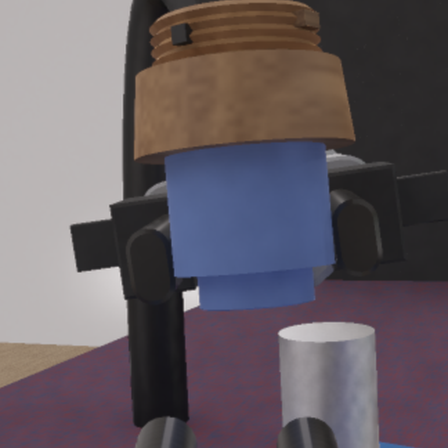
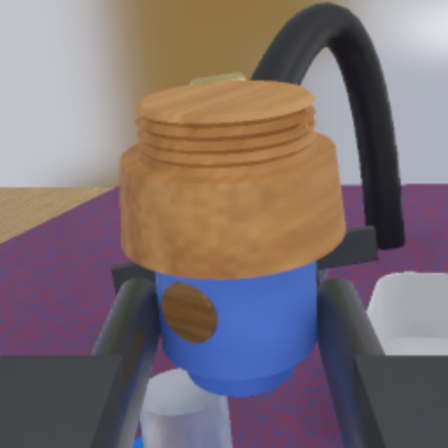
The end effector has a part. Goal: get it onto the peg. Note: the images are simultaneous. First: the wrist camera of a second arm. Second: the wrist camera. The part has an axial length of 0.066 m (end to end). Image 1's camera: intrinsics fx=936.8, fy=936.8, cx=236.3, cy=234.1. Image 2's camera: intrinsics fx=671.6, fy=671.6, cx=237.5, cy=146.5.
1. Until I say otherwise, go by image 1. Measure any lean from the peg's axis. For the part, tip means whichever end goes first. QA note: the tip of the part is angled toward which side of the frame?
Right
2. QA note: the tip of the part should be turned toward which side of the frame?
Left
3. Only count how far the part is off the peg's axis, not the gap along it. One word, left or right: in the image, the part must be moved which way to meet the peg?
right
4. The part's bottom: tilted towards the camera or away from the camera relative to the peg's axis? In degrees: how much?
5 degrees towards
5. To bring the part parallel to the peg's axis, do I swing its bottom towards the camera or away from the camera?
Away
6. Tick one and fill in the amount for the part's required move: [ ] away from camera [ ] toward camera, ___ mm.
Toward camera, 1.8 mm
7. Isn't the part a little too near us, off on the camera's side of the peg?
No
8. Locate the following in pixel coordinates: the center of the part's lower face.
(257,304)
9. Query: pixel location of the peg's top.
(326,331)
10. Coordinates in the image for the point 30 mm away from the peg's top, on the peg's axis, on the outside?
(320,200)
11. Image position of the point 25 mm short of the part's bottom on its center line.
(248,196)
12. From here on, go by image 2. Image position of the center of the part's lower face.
(241,363)
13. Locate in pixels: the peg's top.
(181,389)
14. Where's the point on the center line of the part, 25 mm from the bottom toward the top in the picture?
(235,269)
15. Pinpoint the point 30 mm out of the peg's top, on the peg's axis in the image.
(168,275)
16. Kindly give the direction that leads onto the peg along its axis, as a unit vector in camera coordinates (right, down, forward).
[0.09, 0.98, 0.18]
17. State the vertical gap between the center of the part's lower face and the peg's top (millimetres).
6.6
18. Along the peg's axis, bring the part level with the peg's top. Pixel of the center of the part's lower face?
(244,388)
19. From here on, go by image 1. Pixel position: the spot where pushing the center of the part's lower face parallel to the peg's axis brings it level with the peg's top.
(258,332)
